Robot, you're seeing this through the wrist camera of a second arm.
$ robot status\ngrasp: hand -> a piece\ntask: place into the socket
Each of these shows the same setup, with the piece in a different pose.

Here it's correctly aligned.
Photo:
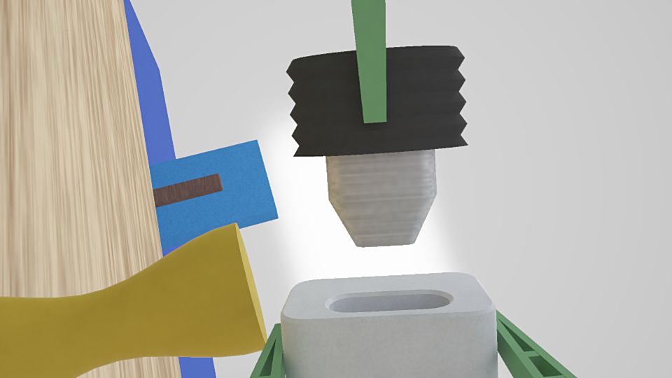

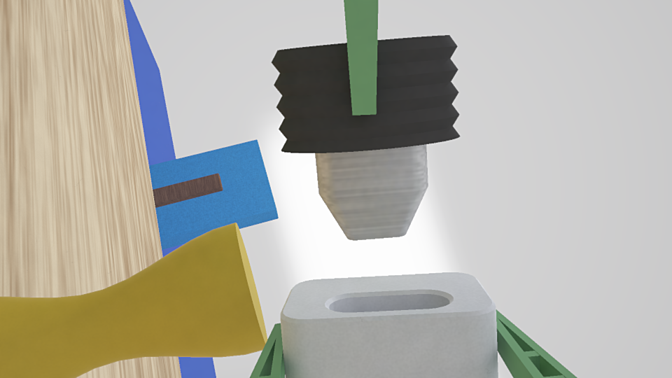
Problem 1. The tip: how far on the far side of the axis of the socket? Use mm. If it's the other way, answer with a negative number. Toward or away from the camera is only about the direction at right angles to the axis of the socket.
-0.4
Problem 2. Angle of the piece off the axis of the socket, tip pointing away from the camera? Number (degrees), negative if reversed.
6
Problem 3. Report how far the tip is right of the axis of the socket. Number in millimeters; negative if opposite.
-2.2
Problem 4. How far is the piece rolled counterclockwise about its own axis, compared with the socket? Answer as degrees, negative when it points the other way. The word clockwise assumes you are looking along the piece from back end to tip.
3
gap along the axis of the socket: 18.0 mm

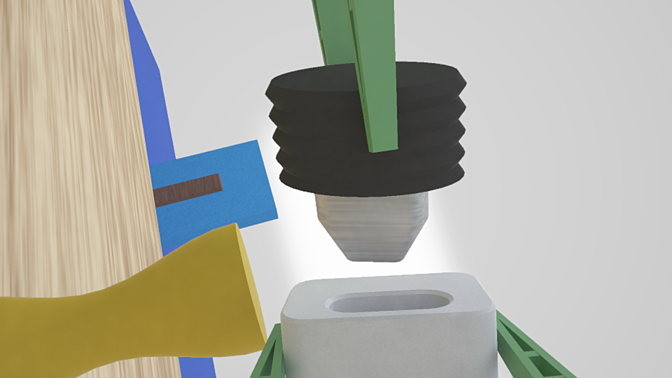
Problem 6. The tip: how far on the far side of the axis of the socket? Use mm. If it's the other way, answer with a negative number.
0.0
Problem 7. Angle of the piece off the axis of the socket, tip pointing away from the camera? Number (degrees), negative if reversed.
22
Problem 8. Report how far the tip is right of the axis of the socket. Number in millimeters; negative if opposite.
-2.9
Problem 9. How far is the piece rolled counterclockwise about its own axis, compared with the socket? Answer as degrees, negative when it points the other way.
-8
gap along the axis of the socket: 12.4 mm

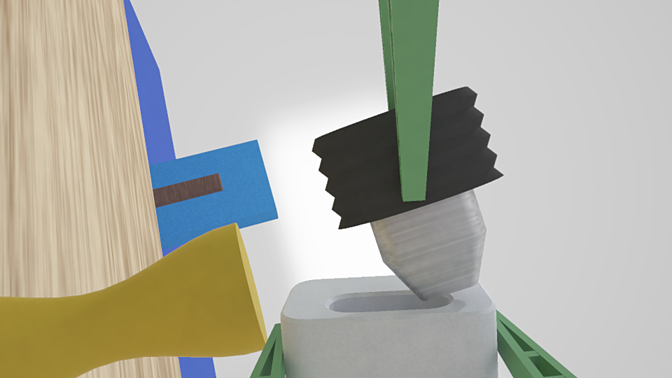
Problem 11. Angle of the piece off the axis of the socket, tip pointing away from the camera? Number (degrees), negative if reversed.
-3
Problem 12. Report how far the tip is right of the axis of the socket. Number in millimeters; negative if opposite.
16.2
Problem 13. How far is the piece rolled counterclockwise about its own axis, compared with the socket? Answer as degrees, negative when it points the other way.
1
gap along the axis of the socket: 2.2 mm

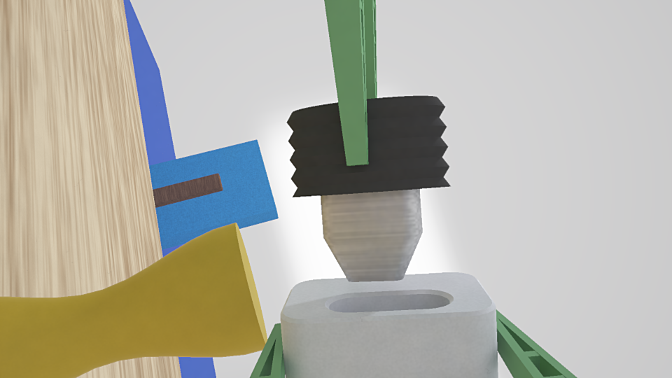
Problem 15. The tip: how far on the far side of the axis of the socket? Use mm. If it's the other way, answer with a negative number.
7.5
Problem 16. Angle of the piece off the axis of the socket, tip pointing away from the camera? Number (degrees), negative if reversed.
-7
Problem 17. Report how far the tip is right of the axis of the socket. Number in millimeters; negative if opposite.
-3.3
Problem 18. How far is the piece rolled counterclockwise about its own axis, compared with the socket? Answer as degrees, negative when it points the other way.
-10
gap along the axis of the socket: 3.6 mm

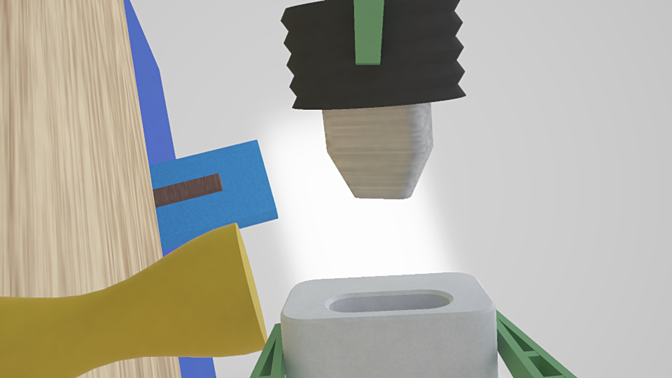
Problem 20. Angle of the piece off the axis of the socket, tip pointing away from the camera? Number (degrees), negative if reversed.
9
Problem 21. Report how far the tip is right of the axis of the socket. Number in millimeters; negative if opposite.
0.0
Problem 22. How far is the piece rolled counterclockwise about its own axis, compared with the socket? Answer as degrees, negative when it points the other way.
-22
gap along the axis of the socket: 28.5 mm

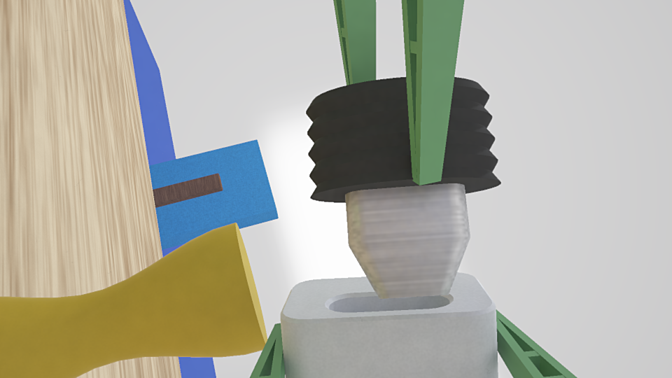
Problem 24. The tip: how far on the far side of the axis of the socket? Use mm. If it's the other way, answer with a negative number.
-20.0
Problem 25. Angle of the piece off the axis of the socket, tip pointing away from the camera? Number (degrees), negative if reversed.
-20
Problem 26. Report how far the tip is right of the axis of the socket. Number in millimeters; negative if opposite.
6.3
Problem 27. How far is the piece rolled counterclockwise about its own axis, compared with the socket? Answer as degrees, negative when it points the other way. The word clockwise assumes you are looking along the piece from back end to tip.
0
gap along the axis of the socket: 7.6 mm

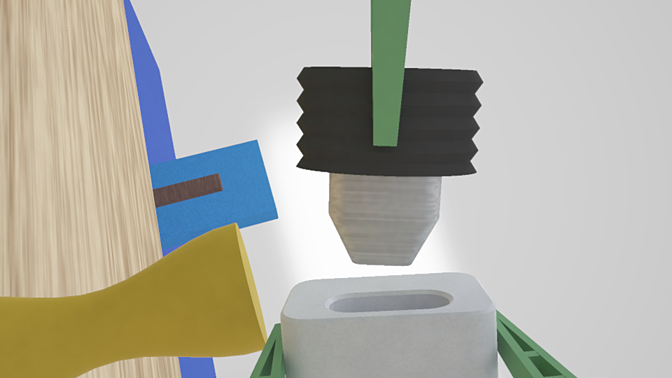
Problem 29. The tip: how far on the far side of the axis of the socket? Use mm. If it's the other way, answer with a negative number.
-2.7
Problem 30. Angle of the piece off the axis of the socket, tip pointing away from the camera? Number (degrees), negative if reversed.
4
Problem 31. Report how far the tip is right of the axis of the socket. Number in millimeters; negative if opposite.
-1.2
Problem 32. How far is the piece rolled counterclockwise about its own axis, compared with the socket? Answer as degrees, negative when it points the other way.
0
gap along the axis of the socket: 11.4 mm
